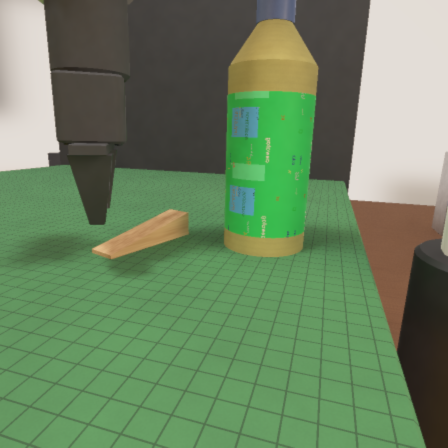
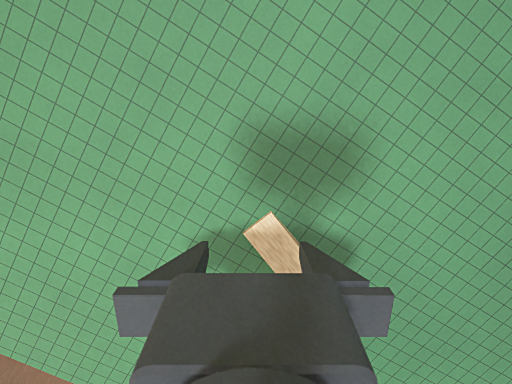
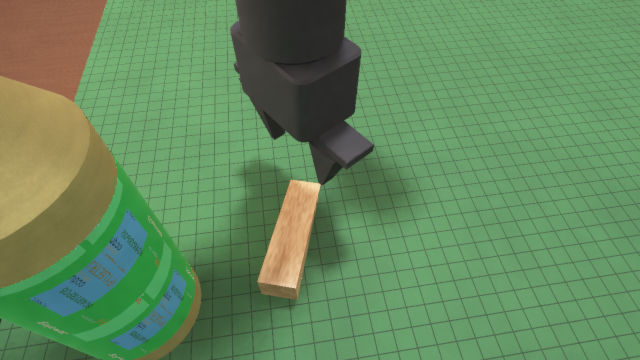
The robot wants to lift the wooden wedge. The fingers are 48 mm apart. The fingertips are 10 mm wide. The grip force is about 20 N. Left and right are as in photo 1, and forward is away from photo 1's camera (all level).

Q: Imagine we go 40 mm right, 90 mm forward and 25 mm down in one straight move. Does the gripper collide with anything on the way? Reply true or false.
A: true
